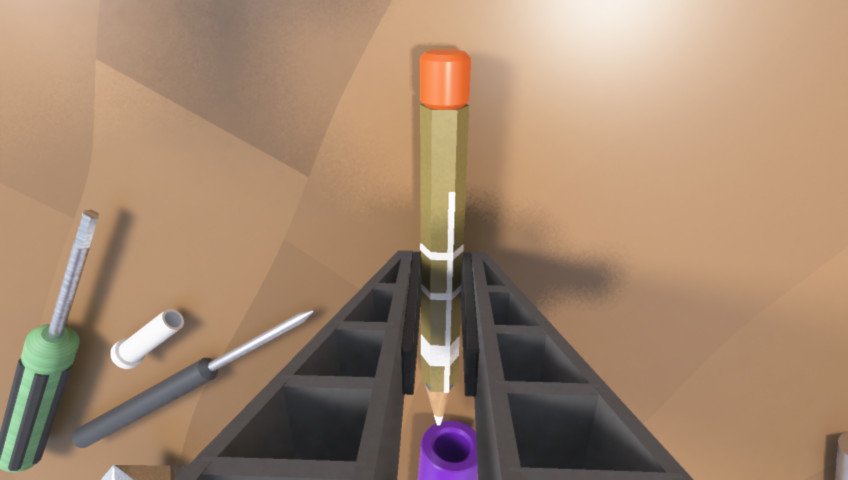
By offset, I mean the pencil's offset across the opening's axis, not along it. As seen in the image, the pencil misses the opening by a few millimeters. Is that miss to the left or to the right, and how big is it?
To the left, 5 mm
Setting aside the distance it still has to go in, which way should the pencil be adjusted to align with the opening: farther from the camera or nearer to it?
Nearer
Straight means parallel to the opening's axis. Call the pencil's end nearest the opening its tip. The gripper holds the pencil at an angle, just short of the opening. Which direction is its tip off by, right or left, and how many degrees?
Right, 4 degrees
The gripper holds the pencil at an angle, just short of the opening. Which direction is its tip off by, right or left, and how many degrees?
Right, 4 degrees
